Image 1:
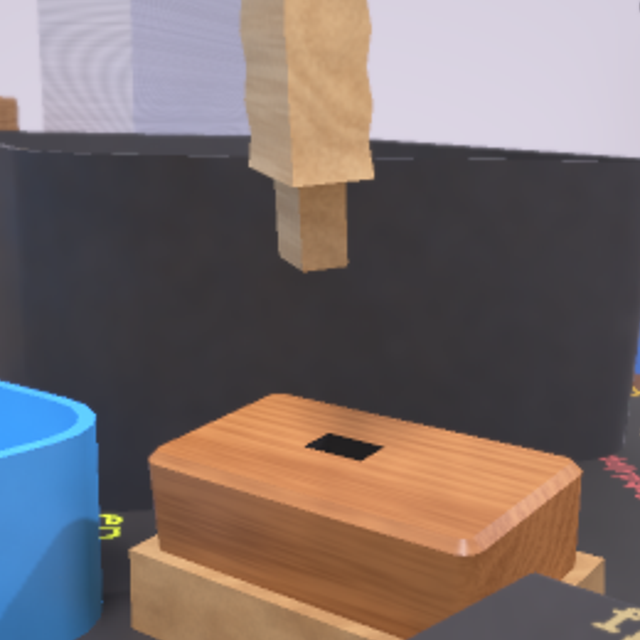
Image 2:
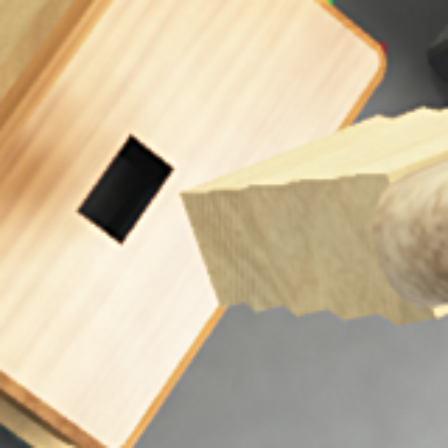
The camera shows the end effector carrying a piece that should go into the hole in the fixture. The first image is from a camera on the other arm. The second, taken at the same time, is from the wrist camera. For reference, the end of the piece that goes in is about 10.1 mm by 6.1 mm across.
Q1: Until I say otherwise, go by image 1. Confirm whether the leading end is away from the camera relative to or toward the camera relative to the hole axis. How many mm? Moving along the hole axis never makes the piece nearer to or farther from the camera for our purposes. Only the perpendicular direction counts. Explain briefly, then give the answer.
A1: Image 1: leading end at (312, 261), hole at (344, 446)
Image 2: leading end at (251, 214), hole at (126, 189)
Let g be the gap along the axis, d the offset away from image 1's camera, and s the offset to the right in image 1
s ≈ -3.3 mm
In image 1 it looks 24.3 mm out along the axis: 0.92 g + 0.39 d = 24.3
In image 2 it looks 11.0 mm out along the axis: 0.29 g - 0.95 d + 0.09 s = 11.0
Solving: g = 27.9 mm, d = -3.4 mm
Answer: 3.4 mm toward
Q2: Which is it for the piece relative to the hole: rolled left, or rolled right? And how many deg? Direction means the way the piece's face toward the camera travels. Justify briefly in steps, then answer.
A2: Across its leading end, its midline runs from (291, 264) to (333, 258)
Matched to the hole, that would run from (298, 266) to (325, 256)
So it's rolled about 34° left
Answer: 34° left
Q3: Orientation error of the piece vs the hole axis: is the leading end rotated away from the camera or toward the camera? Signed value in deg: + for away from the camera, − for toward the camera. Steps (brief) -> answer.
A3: If it were straight, the piece would be seen about 77° from end-on
It's seen about 77° from end-on
Its tail end leans 77 - 77 = 0°
Answer: 0
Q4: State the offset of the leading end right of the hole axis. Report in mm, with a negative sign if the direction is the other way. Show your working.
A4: Leading end at (312, 261), hole at (344, 446)
Gap along the axis ≈ 27.7 mm
Pushed straight in, it lands at (321, 456)
Its miss has a component of 23.0 px left
Scale that way ≈ 6.99 px/mm
Offset = 23.0 / 6.99 = 3.3 mm
Answer: -3.3
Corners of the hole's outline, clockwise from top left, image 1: (302, 446), (328, 432), (386, 446), (360, 461)
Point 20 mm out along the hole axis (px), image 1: (339, 311)
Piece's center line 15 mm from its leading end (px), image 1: (307, 140)
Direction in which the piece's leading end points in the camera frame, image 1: [0.05, 0.89, 0.44]
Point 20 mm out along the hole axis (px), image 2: (187, 182)
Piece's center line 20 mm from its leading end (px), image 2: (343, 208)
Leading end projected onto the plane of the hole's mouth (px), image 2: (157, 219)
